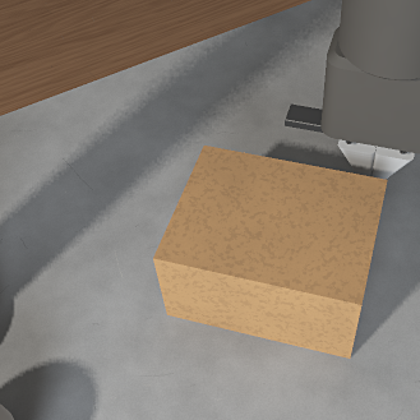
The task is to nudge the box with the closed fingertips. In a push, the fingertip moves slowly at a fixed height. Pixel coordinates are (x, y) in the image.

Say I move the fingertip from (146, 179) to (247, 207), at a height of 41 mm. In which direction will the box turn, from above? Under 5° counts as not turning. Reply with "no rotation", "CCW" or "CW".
CW
